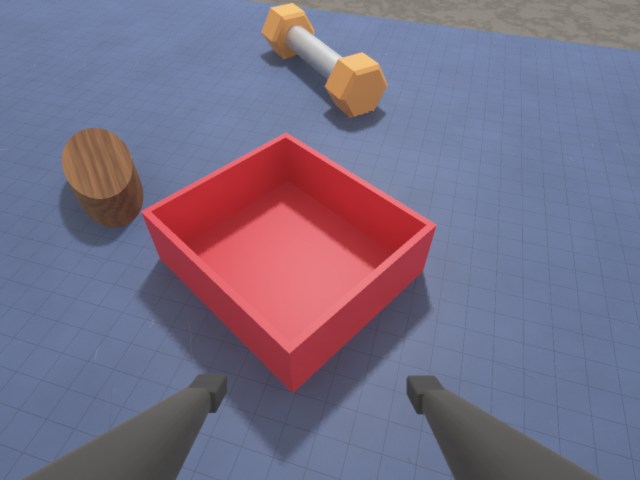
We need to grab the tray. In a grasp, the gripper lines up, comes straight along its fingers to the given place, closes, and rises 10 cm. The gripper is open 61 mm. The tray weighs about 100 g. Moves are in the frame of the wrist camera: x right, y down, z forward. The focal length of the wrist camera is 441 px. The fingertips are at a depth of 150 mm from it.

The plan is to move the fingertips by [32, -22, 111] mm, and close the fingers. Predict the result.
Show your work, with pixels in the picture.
Open fingertips: [320, 285] and [423, 285]
Their height above the table: 10 mm
Way in: clear.
The fingers overlap it by 48 mm from their tips.
Width at the pads: 42 mm
Once gripped, the pads press on it head-on.
Weight: about 100 g
Center of mass: [289, 249]
The pads can hold that.
Answer: It's held firmly, and lifts cleanly.

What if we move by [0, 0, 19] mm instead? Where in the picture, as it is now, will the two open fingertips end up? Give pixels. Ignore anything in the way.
[237, 367] and [396, 368]

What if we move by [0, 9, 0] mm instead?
[227, 408] and [406, 410]
